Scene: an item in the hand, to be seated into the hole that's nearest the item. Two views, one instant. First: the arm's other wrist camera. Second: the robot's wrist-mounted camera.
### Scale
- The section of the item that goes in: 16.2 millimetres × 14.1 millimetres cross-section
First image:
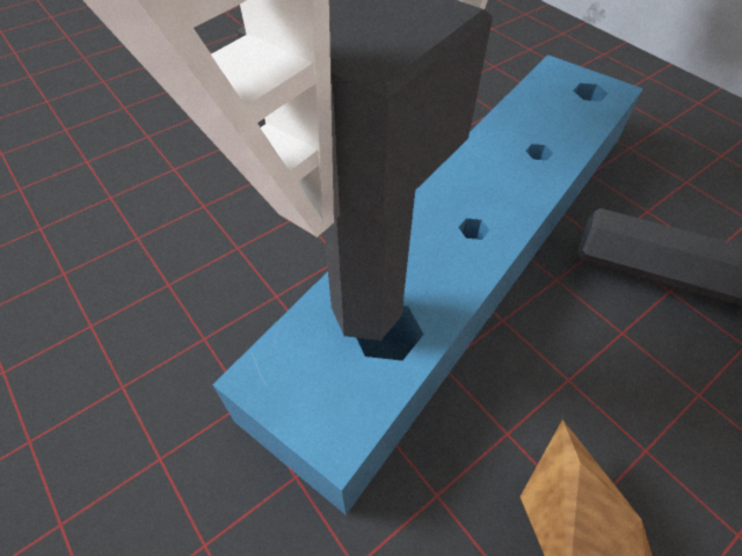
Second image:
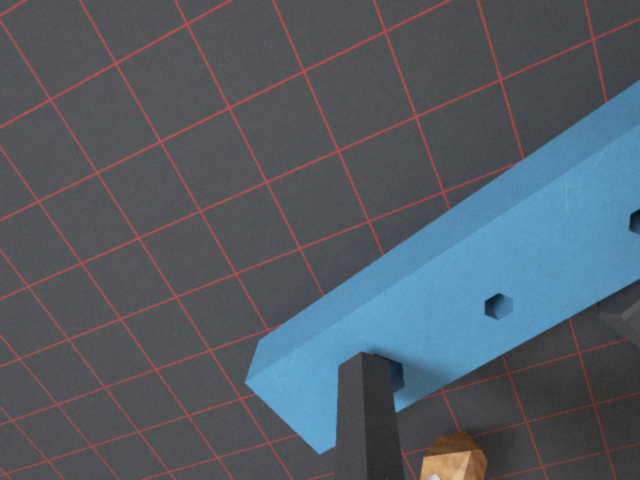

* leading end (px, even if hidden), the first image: [366, 314]
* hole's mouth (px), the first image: [387, 330]
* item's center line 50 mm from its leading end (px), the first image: [367, 133]
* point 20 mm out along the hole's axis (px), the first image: [390, 279]
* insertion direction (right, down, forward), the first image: [0.00, 0.59, 0.80]
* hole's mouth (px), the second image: [378, 377]
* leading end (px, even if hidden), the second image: [365, 372]
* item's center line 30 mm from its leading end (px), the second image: [369, 461]
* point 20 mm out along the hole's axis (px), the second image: [382, 431]
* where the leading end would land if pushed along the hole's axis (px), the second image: [364, 366]
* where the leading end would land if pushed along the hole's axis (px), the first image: [366, 320]
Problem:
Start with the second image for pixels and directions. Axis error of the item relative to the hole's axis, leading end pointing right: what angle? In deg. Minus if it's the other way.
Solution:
-1
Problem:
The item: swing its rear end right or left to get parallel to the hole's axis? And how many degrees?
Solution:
left, 1 degree
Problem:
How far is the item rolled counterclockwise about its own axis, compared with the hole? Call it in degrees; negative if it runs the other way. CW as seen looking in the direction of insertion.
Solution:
0
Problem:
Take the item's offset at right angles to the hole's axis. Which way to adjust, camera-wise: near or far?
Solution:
Far.
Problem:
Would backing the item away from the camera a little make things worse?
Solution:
No
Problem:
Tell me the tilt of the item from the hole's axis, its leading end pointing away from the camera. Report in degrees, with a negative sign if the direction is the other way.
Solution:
0
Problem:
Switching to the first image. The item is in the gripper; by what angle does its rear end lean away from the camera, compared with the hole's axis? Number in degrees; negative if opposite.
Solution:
1
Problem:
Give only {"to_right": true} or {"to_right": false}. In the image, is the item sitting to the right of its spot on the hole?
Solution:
{"to_right": false}
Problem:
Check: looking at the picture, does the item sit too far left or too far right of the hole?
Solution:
Too far left
